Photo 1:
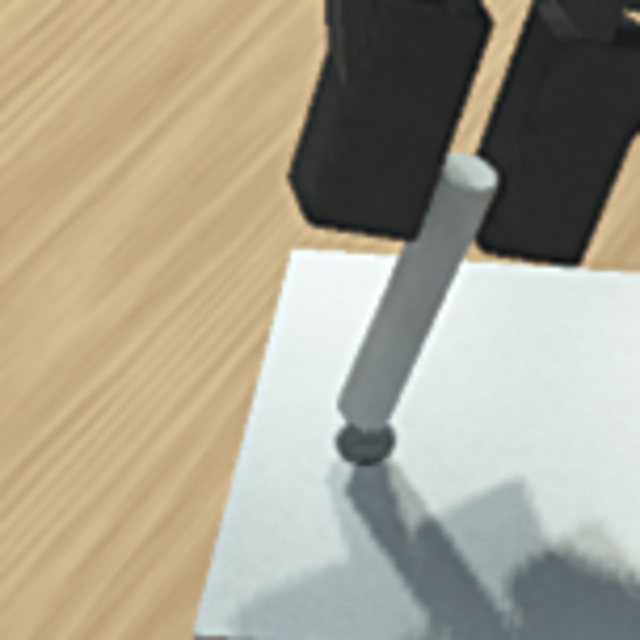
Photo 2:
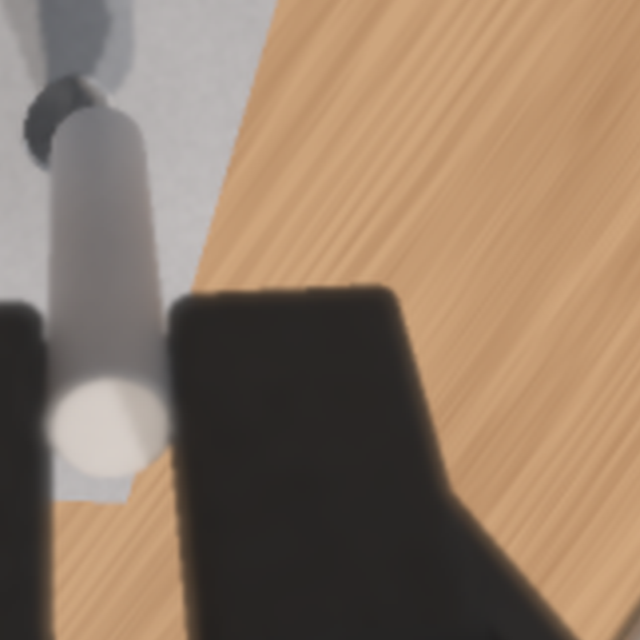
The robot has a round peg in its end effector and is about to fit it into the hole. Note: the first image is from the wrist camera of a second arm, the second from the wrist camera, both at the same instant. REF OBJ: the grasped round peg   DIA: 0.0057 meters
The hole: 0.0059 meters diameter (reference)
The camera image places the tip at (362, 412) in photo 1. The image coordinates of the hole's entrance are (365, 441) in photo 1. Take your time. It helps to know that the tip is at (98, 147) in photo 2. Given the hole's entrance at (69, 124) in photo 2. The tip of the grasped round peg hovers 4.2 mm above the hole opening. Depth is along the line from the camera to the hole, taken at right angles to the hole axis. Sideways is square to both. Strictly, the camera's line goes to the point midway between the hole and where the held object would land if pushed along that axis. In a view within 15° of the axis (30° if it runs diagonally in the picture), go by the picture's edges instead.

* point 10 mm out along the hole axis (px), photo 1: (357, 372)
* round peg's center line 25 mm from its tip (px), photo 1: (450, 212)
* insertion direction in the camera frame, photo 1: [-0.01, 0.64, 0.77]
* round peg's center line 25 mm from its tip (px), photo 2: (108, 369)
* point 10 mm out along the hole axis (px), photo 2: (141, 177)
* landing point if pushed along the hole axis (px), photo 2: (69, 126)
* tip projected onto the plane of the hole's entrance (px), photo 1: (365, 440)
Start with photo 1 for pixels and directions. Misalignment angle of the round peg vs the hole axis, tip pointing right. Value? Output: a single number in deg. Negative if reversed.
-23
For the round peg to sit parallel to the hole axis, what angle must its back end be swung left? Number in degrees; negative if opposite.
23
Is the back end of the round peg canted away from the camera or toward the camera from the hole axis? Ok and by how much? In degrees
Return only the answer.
away, 6°
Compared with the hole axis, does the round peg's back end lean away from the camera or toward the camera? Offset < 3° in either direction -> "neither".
away
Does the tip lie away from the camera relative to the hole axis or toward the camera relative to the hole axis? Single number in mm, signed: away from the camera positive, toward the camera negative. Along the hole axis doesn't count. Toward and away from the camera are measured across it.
0
